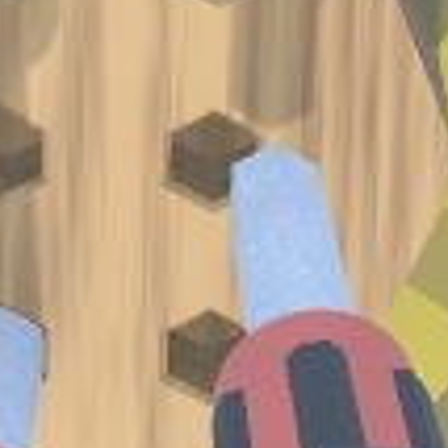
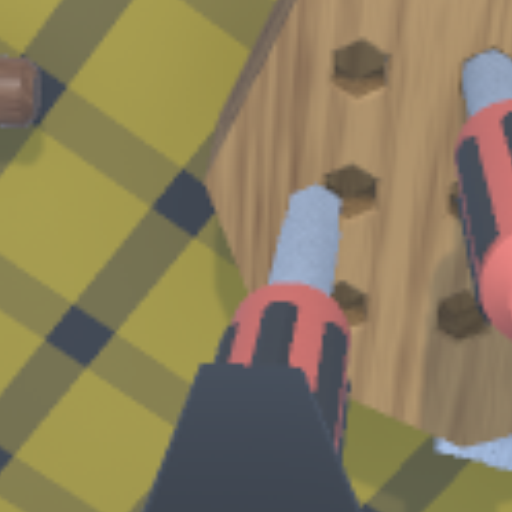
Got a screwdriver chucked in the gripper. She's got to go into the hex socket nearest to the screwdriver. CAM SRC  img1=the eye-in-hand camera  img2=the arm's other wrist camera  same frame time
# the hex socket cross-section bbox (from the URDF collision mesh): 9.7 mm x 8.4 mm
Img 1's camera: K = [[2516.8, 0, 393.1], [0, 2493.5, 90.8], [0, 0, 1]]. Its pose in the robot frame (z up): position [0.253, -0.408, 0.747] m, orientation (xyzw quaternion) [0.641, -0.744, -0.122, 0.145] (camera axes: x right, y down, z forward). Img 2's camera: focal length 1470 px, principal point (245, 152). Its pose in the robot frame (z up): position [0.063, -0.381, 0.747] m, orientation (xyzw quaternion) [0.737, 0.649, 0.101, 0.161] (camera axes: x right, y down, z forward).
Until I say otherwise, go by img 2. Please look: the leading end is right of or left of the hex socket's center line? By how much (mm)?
Left, 6 mm
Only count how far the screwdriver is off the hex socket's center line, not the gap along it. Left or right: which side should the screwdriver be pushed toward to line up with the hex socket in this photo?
right
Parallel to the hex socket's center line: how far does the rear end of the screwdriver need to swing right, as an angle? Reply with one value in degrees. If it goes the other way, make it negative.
4
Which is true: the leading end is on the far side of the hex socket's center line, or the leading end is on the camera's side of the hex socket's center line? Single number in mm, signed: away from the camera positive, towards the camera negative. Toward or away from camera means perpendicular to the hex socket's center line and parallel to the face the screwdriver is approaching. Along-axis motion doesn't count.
0
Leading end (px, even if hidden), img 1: (272, 184)
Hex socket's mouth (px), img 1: (213, 160)
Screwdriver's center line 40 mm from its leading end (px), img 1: (312, 383)
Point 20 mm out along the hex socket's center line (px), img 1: (212, 247)
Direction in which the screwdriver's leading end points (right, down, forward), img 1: [-0.12, -0.37, 0.92]
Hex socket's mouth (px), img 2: (349, 194)
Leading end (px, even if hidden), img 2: (315, 208)
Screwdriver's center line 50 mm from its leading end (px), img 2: (285, 362)
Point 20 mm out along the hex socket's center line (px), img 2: (350, 246)
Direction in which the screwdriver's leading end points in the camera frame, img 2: [0.12, -0.37, 0.92]
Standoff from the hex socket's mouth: 6 mm
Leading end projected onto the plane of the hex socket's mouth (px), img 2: (316, 193)
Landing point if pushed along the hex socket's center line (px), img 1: (271, 159)
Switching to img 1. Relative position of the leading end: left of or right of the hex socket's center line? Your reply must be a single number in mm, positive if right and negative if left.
6
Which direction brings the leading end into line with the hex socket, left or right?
Left
